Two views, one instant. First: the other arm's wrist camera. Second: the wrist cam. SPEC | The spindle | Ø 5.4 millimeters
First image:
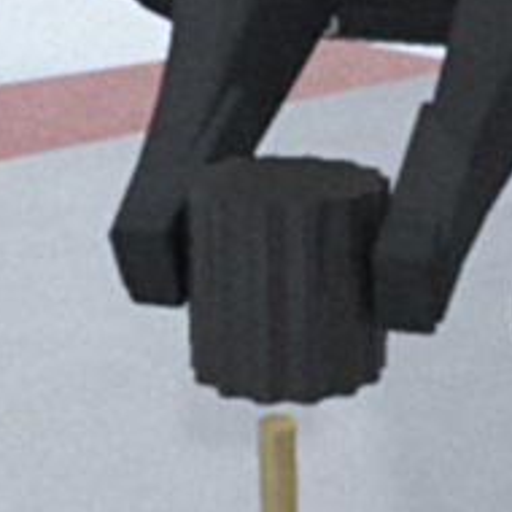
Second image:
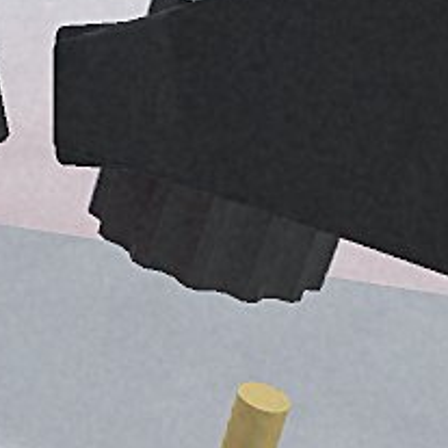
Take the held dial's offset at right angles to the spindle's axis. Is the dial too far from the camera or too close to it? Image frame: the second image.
Too far from the camera, by 1.9 mm.
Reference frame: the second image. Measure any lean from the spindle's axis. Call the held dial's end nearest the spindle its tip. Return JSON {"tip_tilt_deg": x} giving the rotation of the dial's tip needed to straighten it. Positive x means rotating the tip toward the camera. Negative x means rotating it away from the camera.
{"tip_tilt_deg": 2}
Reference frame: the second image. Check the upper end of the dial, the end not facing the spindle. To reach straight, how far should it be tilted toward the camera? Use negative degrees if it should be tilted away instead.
-2°
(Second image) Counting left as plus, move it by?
-9.8 mm
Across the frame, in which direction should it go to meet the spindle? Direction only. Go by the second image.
right
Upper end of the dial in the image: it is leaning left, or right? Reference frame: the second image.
right
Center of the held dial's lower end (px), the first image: (289, 365)
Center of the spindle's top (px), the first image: (276, 422)
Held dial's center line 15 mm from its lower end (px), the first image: (288, 250)
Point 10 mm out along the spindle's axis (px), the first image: (275, 356)
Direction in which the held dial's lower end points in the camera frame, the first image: [-0.04, 0.93, 0.36]
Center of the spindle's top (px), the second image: (264, 397)
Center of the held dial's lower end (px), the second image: (207, 238)
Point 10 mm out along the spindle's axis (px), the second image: (292, 307)
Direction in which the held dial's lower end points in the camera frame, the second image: [-0.29, 0.91, 0.29]
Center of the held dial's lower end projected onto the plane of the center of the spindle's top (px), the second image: (172, 358)
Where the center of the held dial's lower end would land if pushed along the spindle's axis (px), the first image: (291, 458)
